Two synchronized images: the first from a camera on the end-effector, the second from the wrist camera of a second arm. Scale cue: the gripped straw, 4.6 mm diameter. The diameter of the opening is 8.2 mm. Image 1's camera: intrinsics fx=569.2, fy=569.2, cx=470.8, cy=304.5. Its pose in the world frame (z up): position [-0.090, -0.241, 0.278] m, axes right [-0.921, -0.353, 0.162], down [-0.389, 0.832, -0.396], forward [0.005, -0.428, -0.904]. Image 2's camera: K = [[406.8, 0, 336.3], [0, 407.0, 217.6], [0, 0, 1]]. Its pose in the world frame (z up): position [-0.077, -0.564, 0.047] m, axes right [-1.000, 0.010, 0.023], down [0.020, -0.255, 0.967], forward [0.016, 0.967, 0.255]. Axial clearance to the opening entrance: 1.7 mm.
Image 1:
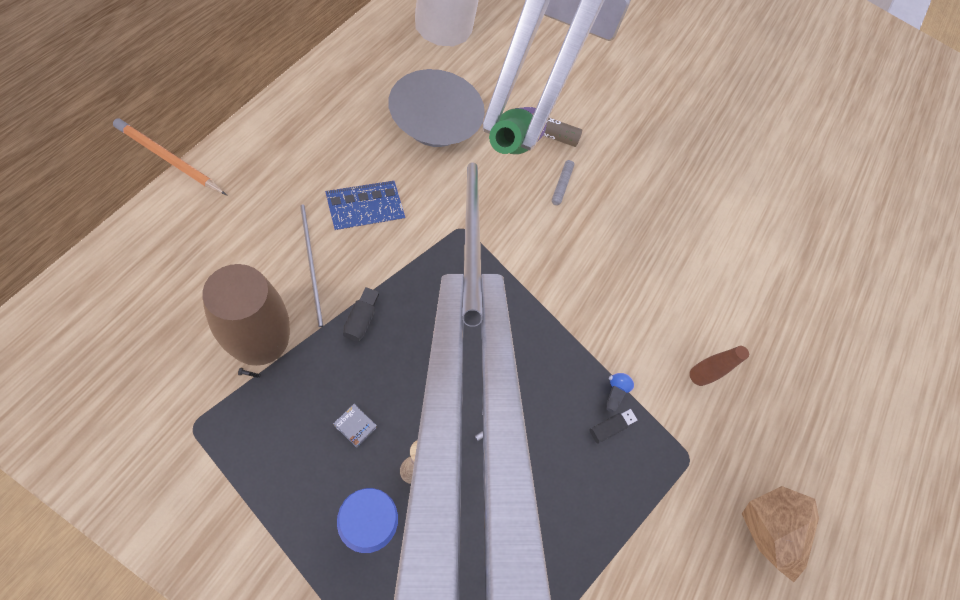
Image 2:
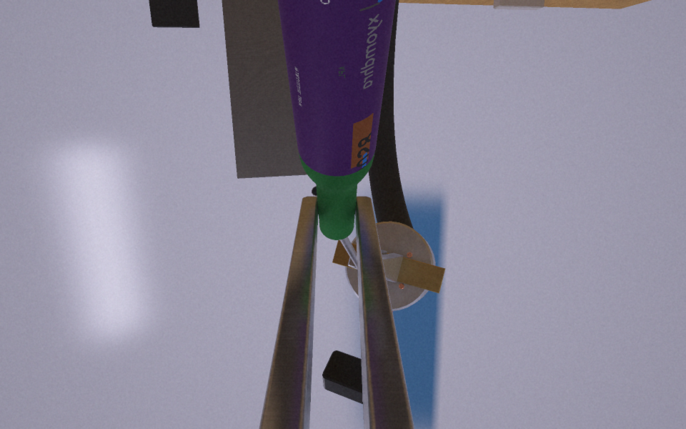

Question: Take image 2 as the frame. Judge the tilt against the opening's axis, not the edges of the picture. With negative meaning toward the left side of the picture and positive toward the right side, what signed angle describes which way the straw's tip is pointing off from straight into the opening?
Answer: -12°
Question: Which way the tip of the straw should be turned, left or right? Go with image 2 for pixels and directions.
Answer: It should be turned to the right.
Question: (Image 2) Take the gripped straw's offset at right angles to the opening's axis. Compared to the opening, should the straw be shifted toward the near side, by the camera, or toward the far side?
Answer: Toward the near side, 17.1 mm.
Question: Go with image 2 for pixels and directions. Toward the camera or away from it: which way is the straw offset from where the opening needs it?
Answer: Away
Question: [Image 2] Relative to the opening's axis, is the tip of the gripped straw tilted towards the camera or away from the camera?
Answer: Towards
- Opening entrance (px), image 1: [505, 137]
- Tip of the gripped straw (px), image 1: [472, 167]
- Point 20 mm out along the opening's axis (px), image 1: [499, 140]
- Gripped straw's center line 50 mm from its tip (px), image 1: [472, 204]
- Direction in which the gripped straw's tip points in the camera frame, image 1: [0.00, -0.48, 0.88]
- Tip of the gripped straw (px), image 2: [316, 190]
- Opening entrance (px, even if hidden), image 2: [336, 224]
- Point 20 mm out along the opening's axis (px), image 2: [336, 245]
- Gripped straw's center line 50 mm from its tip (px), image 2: [340, 232]
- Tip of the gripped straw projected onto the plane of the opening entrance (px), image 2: [316, 188]
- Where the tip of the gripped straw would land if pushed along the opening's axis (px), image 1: [473, 167]
